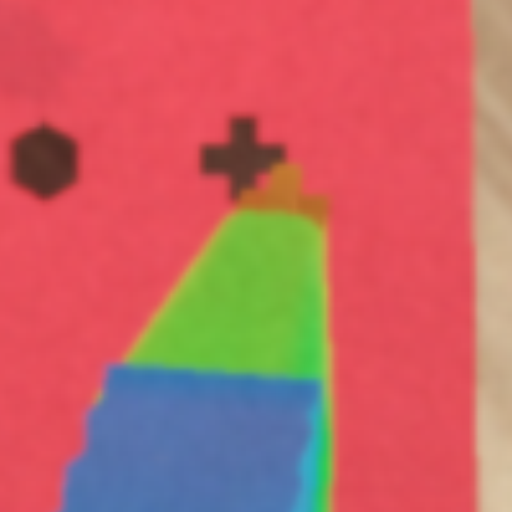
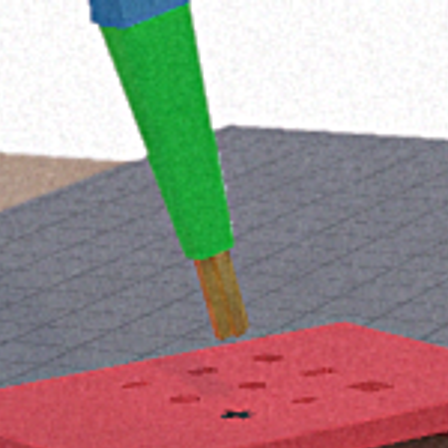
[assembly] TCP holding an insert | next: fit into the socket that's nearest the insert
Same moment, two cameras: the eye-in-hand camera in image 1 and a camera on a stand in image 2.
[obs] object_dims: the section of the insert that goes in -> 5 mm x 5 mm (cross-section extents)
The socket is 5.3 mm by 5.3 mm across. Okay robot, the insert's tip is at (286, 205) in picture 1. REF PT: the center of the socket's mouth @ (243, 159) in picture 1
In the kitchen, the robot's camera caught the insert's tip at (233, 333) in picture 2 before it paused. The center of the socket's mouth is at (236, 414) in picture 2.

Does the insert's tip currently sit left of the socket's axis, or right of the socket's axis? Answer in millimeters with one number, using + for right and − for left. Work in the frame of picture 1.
2.4
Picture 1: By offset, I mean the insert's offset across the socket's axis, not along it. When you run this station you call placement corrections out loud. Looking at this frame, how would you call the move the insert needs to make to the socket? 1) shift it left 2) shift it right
1
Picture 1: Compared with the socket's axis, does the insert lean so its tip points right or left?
right
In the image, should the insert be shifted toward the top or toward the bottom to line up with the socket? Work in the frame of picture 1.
Toward the top
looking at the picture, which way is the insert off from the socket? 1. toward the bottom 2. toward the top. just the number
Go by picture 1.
1
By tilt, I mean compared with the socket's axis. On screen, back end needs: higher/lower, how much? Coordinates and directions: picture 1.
Higher, 14°
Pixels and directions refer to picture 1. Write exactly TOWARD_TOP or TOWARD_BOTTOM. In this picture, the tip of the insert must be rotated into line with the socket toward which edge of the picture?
TOWARD_BOTTOM
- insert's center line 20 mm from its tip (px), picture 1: (257, 312)
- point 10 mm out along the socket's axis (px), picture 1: (243, 163)
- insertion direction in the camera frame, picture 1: [-0.09, -0.06, 0.99]
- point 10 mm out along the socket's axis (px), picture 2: (235, 346)
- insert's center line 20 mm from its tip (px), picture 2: (195, 199)
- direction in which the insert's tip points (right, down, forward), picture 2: [0.24, 0.88, 0.40]
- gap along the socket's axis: 12.6 mm
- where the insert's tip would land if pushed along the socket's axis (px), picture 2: (234, 420)
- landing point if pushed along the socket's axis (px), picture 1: (283, 196)
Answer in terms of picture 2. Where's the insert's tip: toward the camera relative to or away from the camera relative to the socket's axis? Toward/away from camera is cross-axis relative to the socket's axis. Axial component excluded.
toward
